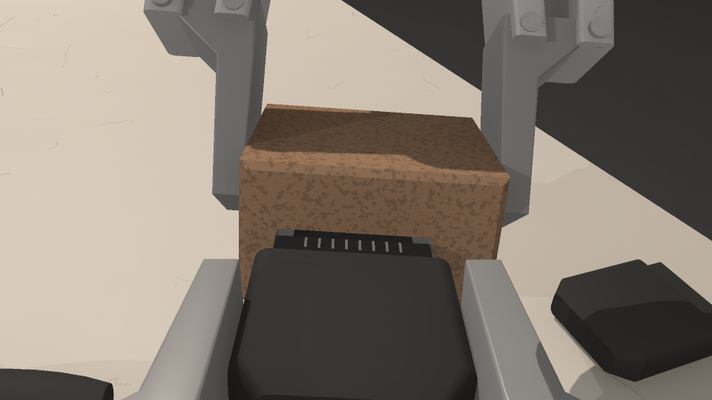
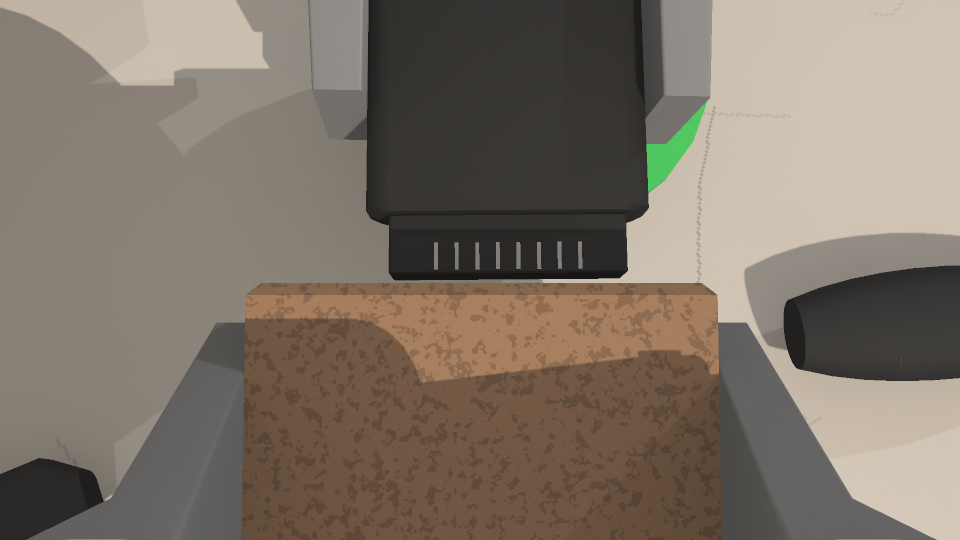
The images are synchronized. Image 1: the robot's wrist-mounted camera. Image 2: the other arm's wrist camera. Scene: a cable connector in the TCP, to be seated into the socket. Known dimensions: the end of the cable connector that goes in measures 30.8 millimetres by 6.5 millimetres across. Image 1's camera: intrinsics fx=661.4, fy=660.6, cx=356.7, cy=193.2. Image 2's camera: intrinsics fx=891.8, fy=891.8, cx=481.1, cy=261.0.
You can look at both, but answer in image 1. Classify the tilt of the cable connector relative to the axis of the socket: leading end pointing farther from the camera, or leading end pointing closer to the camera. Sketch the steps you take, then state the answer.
If it were straight, the cable connector would be seen about 27° from end-on
It's seen about 32° from end-on
Its back end leans 32 - 27 = 5° farther from the camera, so its leading end points closer to the camera
=> Closer

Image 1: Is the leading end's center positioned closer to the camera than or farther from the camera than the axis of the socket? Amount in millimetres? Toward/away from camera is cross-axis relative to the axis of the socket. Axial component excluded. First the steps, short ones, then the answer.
Image 1: leading end at [352, 252], socket at [353, 249]
Image 2: leading end at [507, 276], socket at [506, 287]
Let g be the gap along the axis, d the offset away from image 1's camera, and s the offset to the right in image 1
s ≈ -0.2 mm
In image 1 it looks 0.6 mm out along the axis: 0.45 g + 0.89 d = 0.6
In image 2 it looks 1.5 mm out along the axis: 1.0 g - 0.03 d = 1.5
Solving: g = 1.5 mm, d = -0.1 mm
=> Closer, 0.1 mm

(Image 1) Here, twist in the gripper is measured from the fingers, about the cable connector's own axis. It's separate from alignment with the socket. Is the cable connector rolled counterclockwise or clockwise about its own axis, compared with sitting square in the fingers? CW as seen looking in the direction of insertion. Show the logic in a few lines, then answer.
Across its leading end, its midline runs from [274, 248] to [428, 257]
Square in the fingers, that would run from [274, 252] to [428, 252]
So it's rolled about 4° clockwise
=> Clockwise

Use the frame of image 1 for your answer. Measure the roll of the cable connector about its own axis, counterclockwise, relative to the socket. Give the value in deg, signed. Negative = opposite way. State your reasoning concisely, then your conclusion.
Across its leading end, its midline runs from [274, 248] to [428, 257]
Matched to the socket, that would run from [274, 248] to [428, 257]
So it's rolled about 0°
=> 0
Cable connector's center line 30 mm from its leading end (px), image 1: [352, 352]
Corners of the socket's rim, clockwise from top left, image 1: [275, 228], [432, 238], [428, 270], [274, 260]
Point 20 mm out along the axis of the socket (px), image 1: [353, 301]
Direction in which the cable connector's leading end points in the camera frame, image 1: [-0.01, -0.45, 0.89]
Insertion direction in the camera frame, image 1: [-0.01, -0.37, 0.93]
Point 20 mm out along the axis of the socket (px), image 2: [505, 137]
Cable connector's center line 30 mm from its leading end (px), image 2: [504, 59]
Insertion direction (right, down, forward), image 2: [0.00, 1.00, -0.06]
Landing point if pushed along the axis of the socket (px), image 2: [507, 287]
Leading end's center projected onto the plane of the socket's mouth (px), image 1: [352, 249]

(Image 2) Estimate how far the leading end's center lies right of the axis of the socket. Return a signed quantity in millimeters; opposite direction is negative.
0.2
